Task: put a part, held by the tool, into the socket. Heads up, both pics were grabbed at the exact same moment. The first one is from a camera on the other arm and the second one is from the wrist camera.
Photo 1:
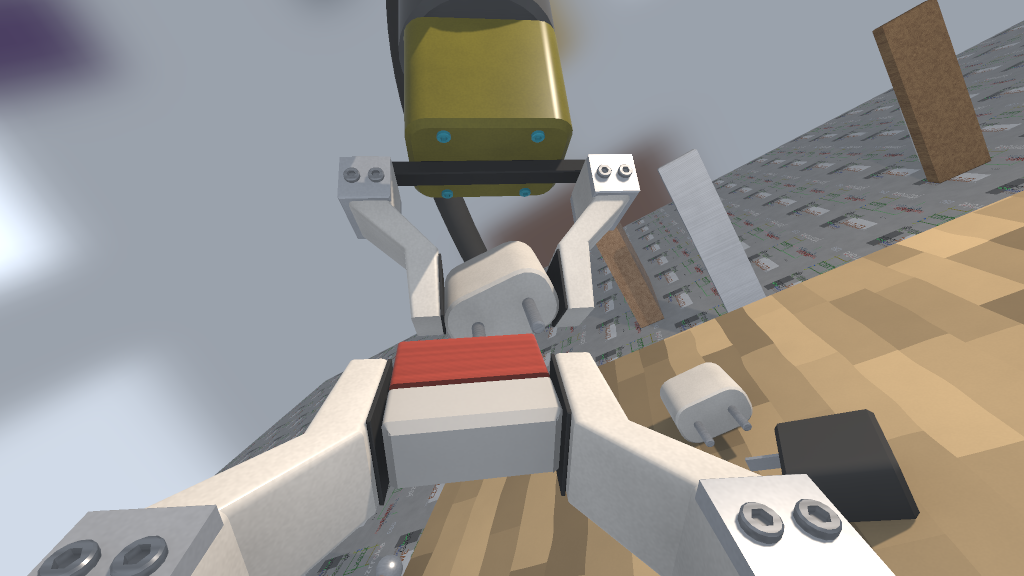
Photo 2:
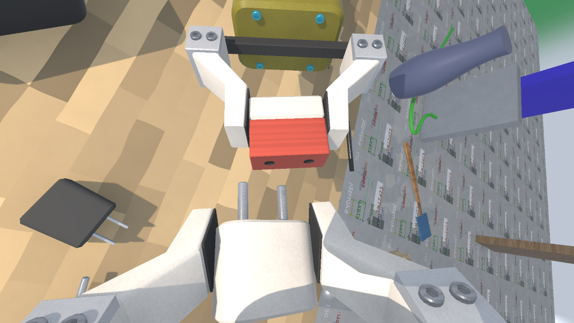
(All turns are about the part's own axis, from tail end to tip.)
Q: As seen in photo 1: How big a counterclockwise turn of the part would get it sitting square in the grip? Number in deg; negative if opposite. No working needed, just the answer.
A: -25

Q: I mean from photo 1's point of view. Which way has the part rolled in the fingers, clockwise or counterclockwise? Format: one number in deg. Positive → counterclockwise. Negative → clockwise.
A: +25

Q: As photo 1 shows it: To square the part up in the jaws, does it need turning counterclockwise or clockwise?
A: clockwise
